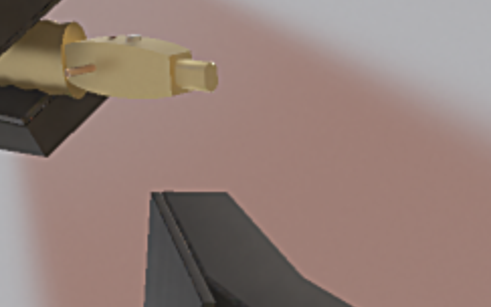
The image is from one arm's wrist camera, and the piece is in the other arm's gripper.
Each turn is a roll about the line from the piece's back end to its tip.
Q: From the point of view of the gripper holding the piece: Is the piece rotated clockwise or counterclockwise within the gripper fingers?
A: counterclockwise
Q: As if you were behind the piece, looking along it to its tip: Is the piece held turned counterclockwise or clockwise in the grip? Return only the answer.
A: counterclockwise
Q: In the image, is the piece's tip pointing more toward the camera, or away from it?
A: toward
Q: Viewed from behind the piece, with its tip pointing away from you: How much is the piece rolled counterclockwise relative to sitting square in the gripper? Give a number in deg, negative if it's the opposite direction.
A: +29.0
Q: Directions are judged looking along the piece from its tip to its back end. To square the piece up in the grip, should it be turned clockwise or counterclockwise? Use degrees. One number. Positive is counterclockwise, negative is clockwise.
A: +29.0
